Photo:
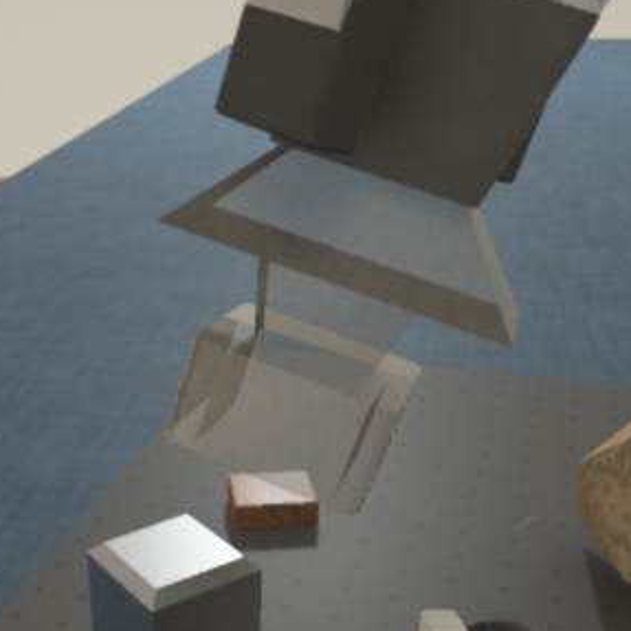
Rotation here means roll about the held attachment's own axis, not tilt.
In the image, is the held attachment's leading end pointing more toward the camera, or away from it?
Away
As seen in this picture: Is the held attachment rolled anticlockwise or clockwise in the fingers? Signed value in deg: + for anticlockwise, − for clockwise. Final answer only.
+25
